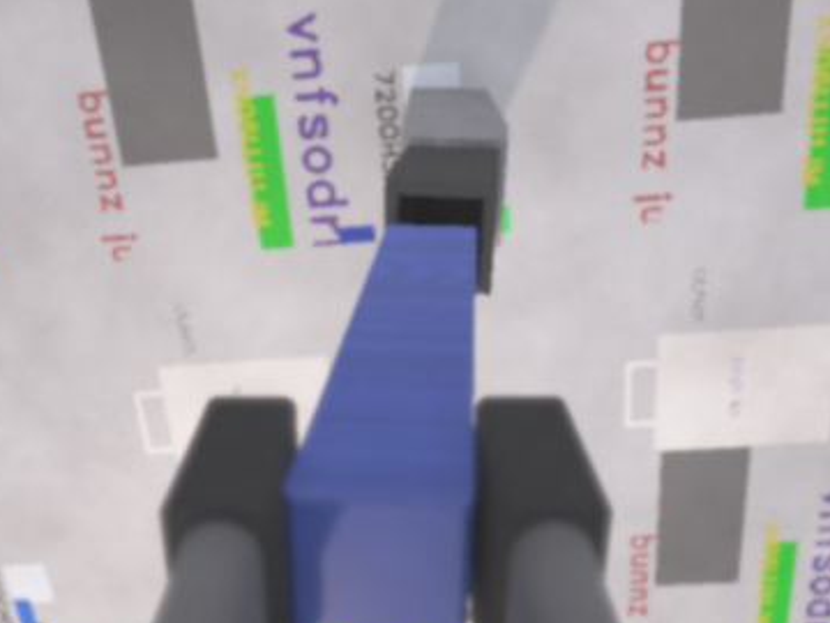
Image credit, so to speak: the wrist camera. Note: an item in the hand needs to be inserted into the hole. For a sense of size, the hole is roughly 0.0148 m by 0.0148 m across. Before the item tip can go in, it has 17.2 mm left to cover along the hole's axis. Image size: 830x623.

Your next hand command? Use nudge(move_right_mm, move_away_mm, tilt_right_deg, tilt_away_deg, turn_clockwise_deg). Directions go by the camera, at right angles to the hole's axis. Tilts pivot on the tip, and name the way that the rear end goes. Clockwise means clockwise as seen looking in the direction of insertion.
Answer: nudge(0.1, -0.1, -2, 0, 1)
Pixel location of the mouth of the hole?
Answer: (438, 239)
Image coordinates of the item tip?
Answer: (430, 268)
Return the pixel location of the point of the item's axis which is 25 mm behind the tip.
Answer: (421, 323)
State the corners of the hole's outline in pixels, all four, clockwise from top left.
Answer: (398, 196), (483, 199), (478, 282), (396, 277)
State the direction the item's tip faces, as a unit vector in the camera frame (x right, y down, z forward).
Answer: [0.10, -0.40, 0.91]
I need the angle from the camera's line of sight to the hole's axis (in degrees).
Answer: 15
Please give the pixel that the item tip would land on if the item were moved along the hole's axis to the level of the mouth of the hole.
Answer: (438, 239)
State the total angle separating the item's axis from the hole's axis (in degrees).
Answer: 2
